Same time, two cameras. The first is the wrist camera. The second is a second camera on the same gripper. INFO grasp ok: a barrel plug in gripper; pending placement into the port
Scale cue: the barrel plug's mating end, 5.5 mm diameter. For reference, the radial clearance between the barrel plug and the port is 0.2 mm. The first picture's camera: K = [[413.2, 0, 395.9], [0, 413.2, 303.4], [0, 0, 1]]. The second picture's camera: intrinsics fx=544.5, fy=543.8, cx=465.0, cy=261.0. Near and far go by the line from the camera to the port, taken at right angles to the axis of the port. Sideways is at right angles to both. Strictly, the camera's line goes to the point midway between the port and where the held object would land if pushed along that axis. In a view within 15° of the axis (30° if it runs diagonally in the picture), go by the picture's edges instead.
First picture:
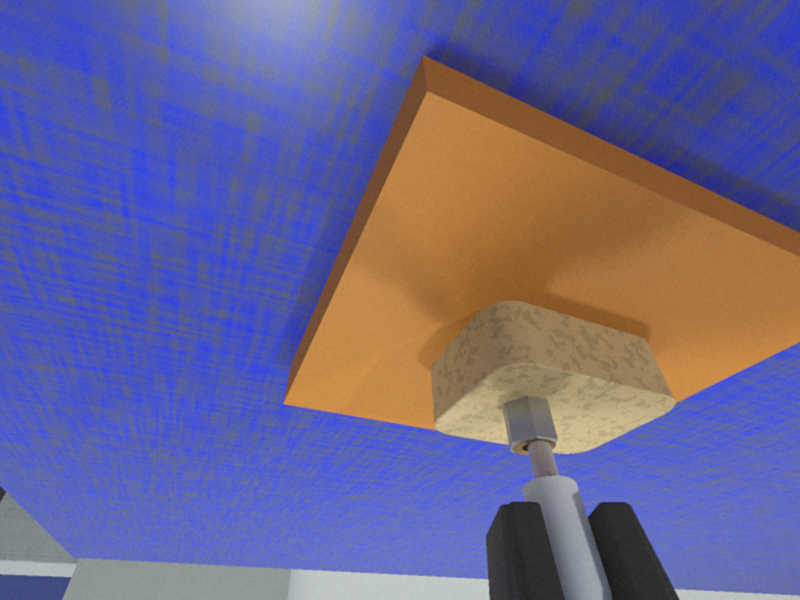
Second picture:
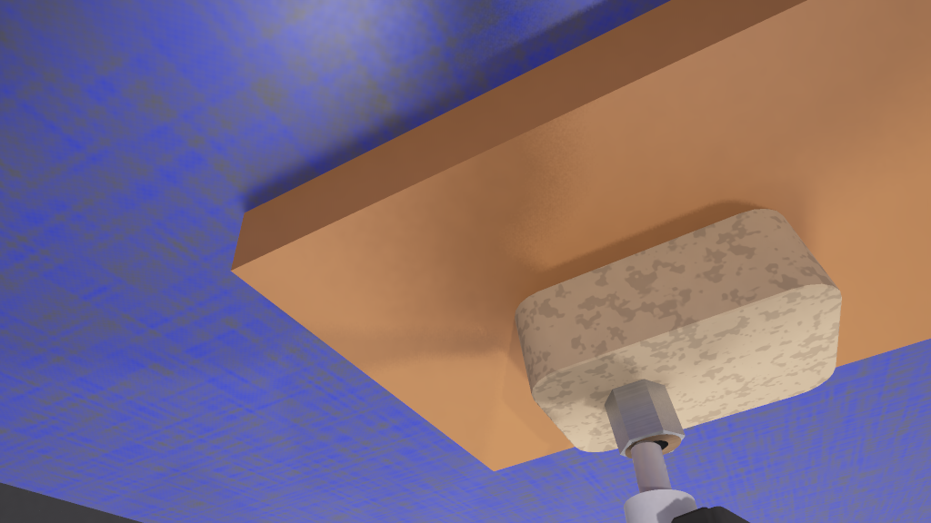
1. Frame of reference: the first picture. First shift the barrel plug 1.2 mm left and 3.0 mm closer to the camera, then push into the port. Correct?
Not yet. That move goes the wrong way. Swing the barrel plug's tail end 9° farther from the camera, pivoting on its leading end. Move the barrel plug 1.2 mm left and 3.0 mm farther from the camera. Then guide it straight in.
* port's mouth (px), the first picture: (533, 447)
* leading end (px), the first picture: (538, 444)
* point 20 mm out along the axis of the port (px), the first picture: (553, 536)
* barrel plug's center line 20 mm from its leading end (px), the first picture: (560, 531)
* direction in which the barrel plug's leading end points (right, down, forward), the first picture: [0.02, -0.65, 0.76]
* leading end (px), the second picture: (644, 445)
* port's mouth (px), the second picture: (652, 447)
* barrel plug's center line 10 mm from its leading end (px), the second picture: (657, 499)
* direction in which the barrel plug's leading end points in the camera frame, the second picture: [0.03, -0.67, 0.74]
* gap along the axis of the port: 0.5 mm
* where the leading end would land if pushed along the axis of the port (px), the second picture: (644, 443)
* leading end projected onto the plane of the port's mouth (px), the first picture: (537, 442)
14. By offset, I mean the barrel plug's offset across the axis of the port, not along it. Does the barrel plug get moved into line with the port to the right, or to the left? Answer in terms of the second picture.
right
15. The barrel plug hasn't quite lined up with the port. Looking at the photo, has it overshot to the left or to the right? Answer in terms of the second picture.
It has overshot to the left.
